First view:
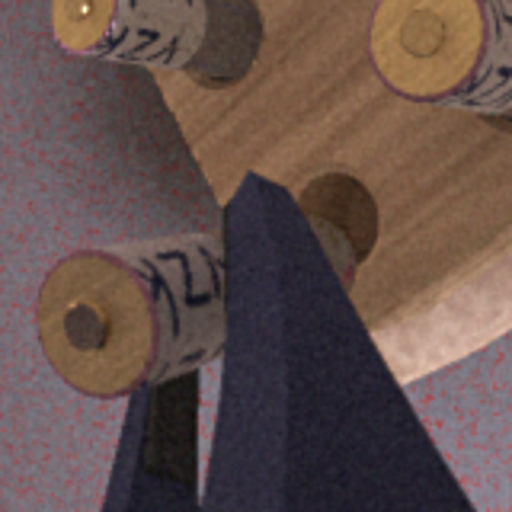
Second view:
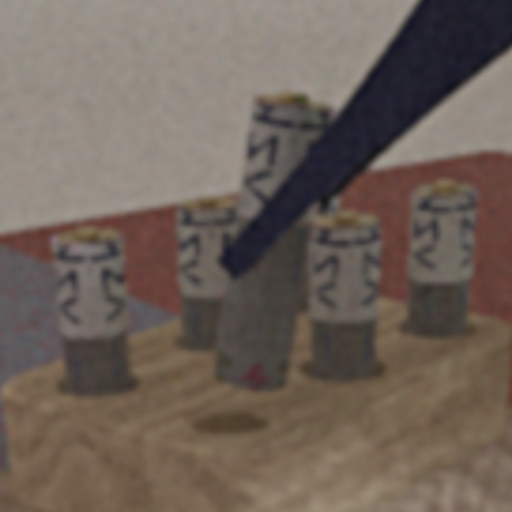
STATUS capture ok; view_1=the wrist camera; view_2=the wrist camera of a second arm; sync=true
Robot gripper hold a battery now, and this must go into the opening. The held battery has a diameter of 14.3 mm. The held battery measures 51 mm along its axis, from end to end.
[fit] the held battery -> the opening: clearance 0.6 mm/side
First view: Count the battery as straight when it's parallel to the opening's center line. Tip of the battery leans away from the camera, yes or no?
Yes

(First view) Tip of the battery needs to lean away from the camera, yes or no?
No

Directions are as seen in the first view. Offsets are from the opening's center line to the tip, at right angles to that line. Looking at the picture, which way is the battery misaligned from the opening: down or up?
Down

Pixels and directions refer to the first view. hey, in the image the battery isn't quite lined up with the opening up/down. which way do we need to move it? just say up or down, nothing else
up

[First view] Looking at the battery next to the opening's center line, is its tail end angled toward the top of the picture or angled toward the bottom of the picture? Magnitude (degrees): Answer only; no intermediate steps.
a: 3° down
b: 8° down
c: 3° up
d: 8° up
a

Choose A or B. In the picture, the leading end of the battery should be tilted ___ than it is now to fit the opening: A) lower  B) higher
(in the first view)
A

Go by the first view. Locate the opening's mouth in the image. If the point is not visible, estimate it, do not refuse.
(329, 223)

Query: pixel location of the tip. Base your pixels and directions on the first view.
(309, 265)

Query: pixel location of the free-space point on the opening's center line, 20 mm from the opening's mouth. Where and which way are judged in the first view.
(250, 229)

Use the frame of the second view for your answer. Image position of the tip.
(249, 379)

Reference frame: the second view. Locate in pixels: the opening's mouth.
(230, 417)

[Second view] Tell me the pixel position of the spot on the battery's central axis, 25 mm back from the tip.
(270, 247)

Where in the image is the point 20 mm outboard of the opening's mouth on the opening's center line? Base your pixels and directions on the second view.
(228, 318)

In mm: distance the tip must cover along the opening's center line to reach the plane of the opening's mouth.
9 mm

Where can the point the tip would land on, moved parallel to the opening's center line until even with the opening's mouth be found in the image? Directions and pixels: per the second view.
(250, 425)

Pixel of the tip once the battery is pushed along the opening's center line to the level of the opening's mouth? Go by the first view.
(342, 260)

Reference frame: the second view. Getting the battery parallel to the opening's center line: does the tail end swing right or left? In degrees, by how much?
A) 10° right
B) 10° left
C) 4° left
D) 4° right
B

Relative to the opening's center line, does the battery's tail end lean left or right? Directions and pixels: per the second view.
right
